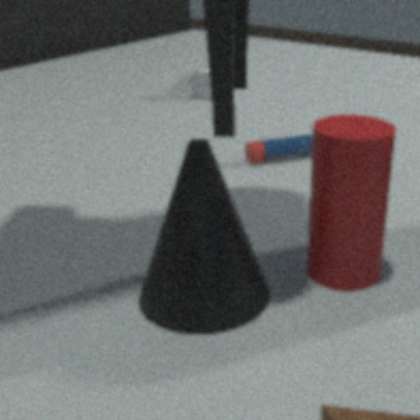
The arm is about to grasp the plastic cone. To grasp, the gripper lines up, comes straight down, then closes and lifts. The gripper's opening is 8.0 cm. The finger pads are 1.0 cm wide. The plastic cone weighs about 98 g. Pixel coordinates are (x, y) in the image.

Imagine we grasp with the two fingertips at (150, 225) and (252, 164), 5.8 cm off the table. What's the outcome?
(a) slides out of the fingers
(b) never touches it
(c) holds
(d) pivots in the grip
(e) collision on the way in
c
